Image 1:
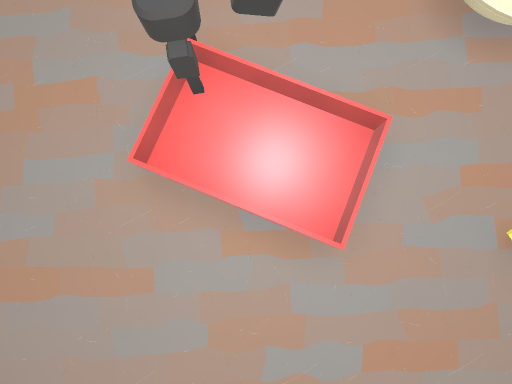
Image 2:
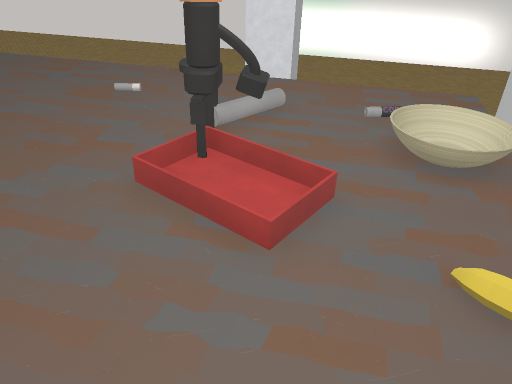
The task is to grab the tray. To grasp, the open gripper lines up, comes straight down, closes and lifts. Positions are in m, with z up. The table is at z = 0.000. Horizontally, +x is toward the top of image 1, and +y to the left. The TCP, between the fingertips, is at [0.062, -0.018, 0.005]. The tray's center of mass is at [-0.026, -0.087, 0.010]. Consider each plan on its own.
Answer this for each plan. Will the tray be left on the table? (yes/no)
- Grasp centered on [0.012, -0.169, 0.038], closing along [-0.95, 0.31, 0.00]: yes
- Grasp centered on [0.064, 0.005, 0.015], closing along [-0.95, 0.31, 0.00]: yes
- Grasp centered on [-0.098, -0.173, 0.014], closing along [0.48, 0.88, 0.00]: no
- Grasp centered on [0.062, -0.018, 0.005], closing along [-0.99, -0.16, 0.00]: no
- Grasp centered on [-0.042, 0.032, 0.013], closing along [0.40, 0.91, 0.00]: yes
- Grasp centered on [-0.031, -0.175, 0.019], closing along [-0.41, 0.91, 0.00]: yes
